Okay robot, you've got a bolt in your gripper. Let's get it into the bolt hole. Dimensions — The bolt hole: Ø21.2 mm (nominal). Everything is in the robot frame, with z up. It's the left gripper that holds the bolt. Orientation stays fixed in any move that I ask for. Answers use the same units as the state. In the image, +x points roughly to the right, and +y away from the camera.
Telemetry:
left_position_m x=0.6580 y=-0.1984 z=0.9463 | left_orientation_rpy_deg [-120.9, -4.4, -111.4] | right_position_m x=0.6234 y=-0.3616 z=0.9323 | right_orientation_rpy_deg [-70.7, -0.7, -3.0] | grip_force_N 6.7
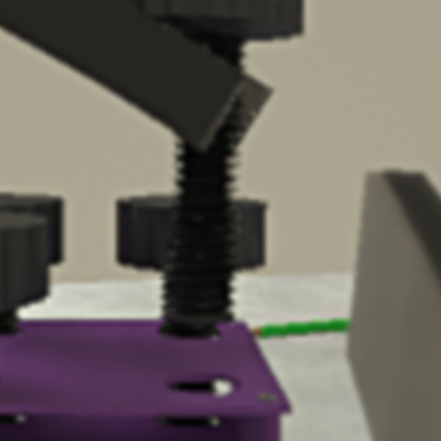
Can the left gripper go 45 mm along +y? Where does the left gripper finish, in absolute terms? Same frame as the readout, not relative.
x=0.6580 y=-0.1534 z=0.9463

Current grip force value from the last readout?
6.7 N
